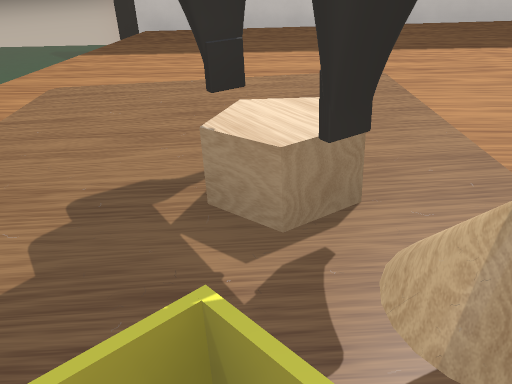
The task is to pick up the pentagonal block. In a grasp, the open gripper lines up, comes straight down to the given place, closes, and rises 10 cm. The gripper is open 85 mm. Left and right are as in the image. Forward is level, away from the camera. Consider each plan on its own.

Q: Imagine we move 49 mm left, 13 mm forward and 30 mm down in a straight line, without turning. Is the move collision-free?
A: No.

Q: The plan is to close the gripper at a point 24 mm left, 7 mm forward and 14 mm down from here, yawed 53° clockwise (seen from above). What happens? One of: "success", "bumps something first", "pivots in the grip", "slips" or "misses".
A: success

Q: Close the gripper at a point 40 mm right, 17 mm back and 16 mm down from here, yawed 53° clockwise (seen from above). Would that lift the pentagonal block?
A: No

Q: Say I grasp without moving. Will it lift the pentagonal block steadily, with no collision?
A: No.

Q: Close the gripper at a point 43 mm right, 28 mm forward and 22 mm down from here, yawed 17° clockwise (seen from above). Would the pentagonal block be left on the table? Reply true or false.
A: true

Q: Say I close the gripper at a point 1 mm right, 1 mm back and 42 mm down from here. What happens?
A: A finger hits the table on the way in.

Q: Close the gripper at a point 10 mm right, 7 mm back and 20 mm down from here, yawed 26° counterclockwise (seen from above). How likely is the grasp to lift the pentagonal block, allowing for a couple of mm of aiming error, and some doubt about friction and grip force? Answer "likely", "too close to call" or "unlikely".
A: likely
